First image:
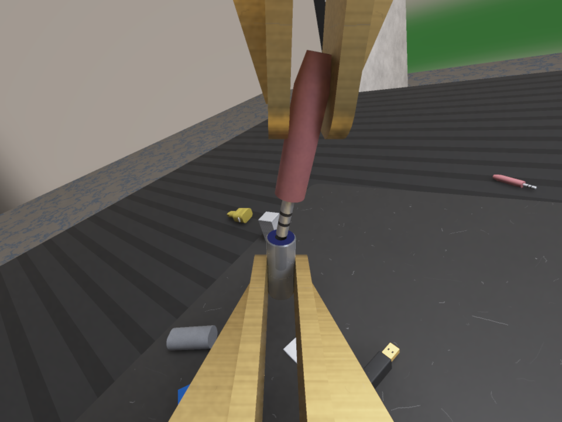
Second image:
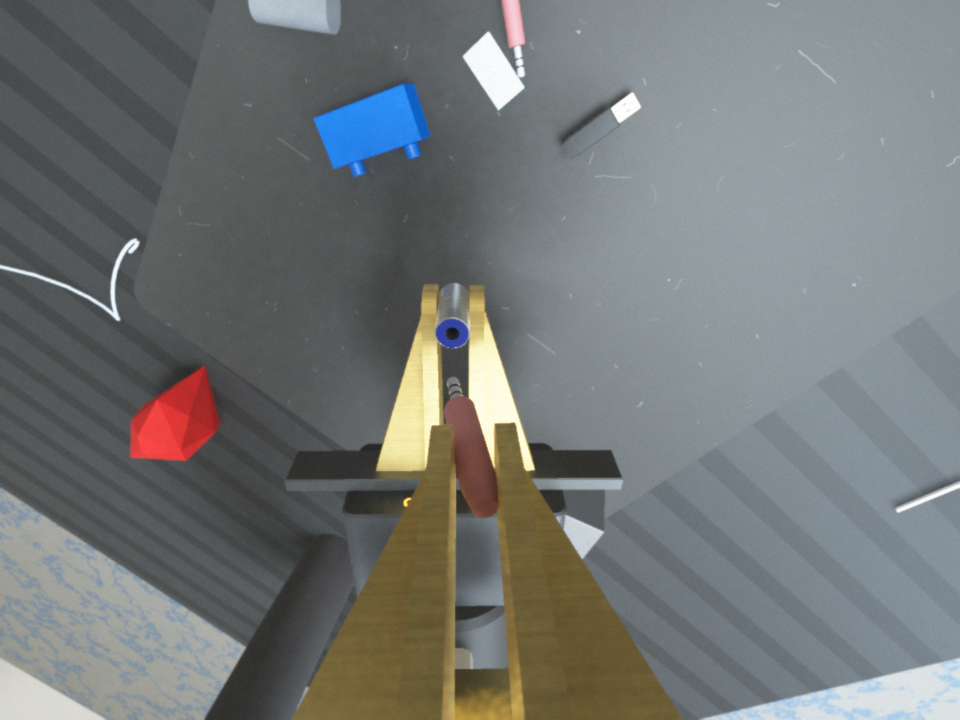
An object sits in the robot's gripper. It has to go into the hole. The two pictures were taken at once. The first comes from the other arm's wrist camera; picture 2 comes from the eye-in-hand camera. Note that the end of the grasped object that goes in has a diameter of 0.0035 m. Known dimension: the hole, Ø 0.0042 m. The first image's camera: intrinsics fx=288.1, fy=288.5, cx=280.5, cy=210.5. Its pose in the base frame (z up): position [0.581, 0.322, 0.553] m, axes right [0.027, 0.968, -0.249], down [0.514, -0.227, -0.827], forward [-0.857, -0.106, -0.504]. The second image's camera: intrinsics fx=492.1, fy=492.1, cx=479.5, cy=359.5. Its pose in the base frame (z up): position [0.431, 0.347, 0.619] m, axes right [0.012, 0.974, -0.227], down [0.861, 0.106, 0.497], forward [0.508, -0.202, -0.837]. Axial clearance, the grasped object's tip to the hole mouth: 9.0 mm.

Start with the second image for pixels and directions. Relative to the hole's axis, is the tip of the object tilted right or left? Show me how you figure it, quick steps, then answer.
Tip at [452, 381]
30 mm back along its center line: [469, 447]
If it were straight, that would be at [449, 449]
The difference has a component of 20.4 px right
At about 4.14 px/mm, that's 20.4 / 4.14 = 4.9 mm
Its back end leans asin(4.9 / 30) = 9° that way, so its tip points left
Answer: left

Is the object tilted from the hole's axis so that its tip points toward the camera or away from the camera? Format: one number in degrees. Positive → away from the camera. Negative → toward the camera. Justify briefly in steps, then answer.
If it were straight, the object would be seen about 34° from end-on
It's seen about 34° from end-on
Its back end leans 34 - 34 = 0°
Answer: 0

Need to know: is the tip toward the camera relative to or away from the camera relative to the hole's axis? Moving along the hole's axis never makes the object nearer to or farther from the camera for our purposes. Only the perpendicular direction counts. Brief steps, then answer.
The second image: tip at [452, 381], hole at [452, 333]
The first image: tip at [281, 234], hole at [281, 236]
Let g be the gap along the axis, d the offset away from the second image's camera, and s the offset to the right in the second image
s ≈ 0.8 mm
In the second image it looks 13.9 mm out along the axis: 0.47 g + 0.88 d = 13.9
In the first image it looks 0.6 mm out along the axis: 0.8 g - 0.6 d - 0.03 s = 0.6
Solving: g = 9.0 mm, d = 11.0 mm
Answer: away

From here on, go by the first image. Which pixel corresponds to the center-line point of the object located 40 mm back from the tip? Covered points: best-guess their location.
[309, 97]

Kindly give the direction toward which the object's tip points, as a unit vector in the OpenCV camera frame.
[-0.17, 0.84, 0.51]

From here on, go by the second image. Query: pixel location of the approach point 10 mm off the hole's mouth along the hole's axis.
[451, 350]

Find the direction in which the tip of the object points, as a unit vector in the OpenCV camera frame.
[-0.19, -0.50, 0.84]

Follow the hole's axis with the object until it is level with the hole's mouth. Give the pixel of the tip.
[453, 365]

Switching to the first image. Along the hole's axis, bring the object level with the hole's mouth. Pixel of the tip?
[281, 257]

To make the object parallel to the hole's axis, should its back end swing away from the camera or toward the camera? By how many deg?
0 deg
